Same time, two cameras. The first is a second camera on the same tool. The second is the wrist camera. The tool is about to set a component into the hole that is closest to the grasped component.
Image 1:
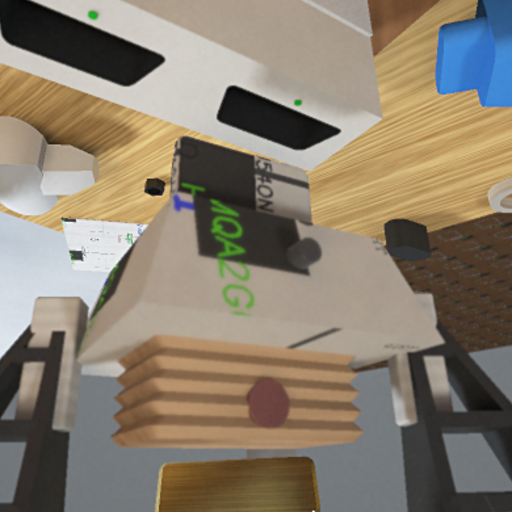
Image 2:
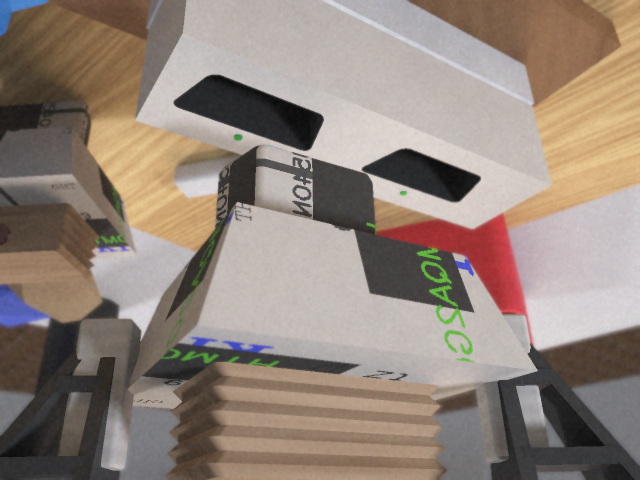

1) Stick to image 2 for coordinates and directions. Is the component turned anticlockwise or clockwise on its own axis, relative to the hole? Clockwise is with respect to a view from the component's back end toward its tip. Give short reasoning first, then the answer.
Across its tip, its midline runs from (234, 155) to (366, 191)
Matched to the hole, that would run from (236, 153) to (363, 194)
So it's rolled about 4° anticlockwise
Answer: Anticlockwise
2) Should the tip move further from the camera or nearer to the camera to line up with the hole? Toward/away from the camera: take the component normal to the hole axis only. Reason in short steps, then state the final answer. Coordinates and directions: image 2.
Image 2: tip at (304, 174), hole at (257, 113)
Image 1: tip at (234, 167), hole at (274, 123)
Let g be the gap along the axis, d the offset away from image 2's camera, and s the offset to the right in image 2
s ≈ 10.3 mm
In image 2 it looks 12.5 mm out along the axis: 0.78 g + 0.63 d - 0.03 s = 12.5
In image 1 it looks 9.9 mm out along the axis: 0.8 g - 0.59 d - 0.08 s = 9.9
Solving: g = 14.8 mm, d = 2.0 mm
Answer: Nearer
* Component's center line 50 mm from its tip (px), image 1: (236, 380)
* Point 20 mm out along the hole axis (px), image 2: (255, 189)
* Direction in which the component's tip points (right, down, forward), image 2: [-0.02, -0.89, 0.45]
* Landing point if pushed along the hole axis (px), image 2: (303, 120)
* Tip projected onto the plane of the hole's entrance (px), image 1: (235, 117)
